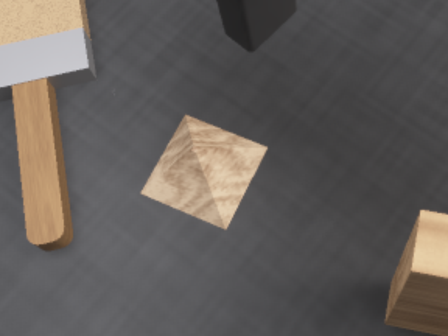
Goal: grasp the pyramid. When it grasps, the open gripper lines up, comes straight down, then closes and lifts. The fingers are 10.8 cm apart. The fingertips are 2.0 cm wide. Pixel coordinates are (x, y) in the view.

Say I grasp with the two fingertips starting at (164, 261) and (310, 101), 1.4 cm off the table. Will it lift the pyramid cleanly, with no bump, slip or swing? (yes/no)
no
